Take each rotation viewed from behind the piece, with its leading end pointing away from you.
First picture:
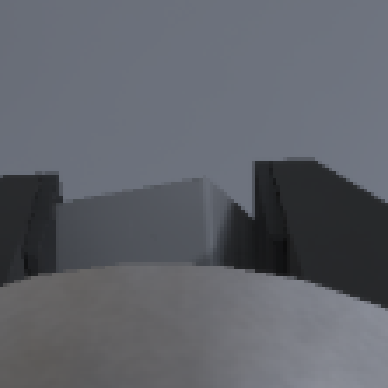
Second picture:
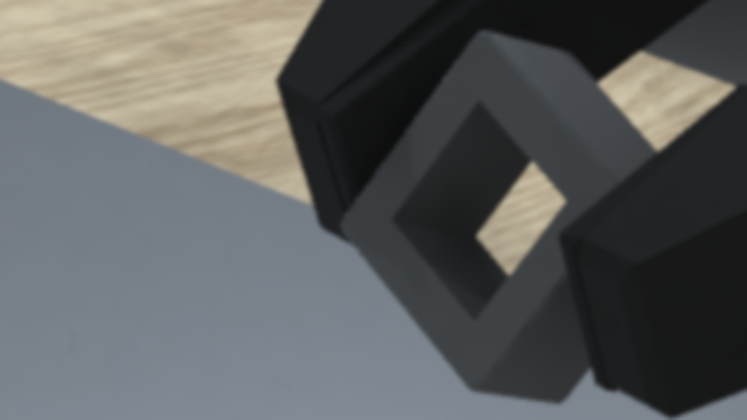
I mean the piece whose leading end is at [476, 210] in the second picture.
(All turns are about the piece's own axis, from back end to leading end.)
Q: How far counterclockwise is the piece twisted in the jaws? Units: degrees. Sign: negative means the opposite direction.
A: 19.1
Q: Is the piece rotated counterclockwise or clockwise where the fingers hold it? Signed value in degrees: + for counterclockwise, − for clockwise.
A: 19.1
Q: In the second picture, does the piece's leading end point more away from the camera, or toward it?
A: Toward
